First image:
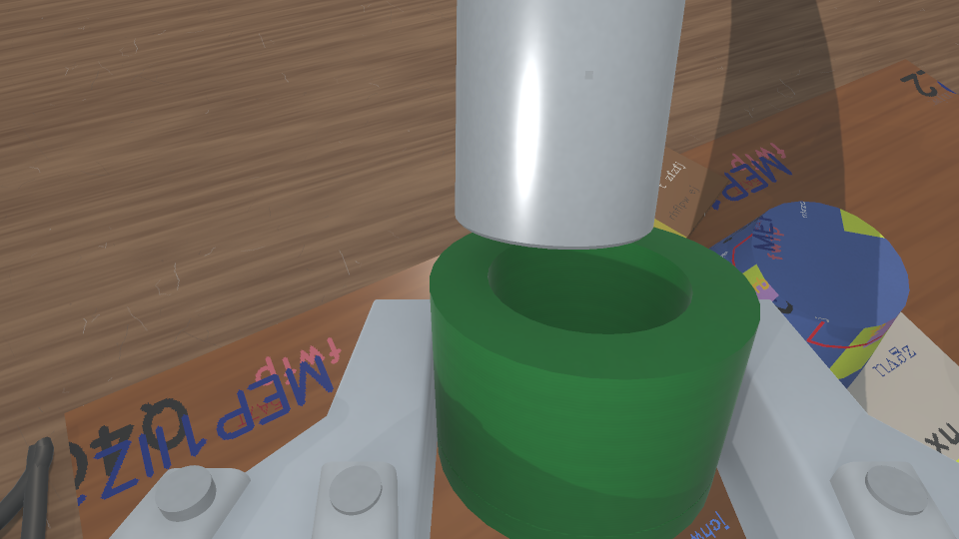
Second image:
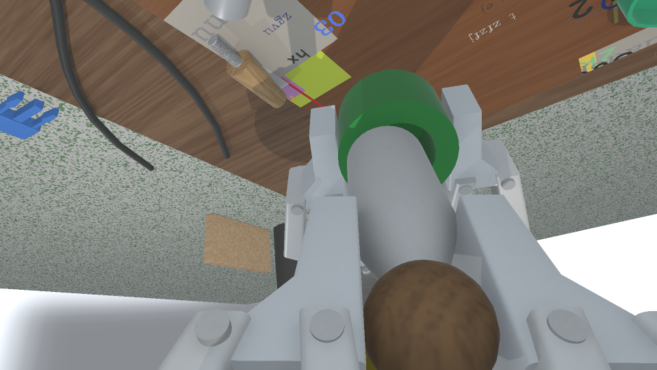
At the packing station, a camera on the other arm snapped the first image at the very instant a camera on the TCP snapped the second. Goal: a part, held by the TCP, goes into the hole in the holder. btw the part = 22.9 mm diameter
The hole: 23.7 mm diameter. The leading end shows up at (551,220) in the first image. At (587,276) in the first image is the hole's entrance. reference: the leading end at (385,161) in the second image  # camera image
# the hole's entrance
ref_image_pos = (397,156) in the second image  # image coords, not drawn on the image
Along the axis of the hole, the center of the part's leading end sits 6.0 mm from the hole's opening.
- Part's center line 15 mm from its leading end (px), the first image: (561,86)
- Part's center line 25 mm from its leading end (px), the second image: (396,206)
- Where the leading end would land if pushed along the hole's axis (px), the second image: (383,151)
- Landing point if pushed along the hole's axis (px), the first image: (548,265)

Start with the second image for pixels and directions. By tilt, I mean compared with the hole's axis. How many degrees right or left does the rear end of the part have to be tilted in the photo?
2.1° left.

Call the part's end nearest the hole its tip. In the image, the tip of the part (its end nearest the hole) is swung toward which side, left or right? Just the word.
left

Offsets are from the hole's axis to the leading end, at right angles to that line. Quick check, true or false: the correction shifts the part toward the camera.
False

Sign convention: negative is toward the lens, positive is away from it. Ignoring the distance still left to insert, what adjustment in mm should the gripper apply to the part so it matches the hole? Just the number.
3.2

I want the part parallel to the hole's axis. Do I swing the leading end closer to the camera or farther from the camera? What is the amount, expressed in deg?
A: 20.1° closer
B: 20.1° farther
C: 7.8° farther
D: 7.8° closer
D

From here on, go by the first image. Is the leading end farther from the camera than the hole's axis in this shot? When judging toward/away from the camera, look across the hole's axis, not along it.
Yes

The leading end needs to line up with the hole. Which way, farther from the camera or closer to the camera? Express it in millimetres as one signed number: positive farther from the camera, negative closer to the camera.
-2.0
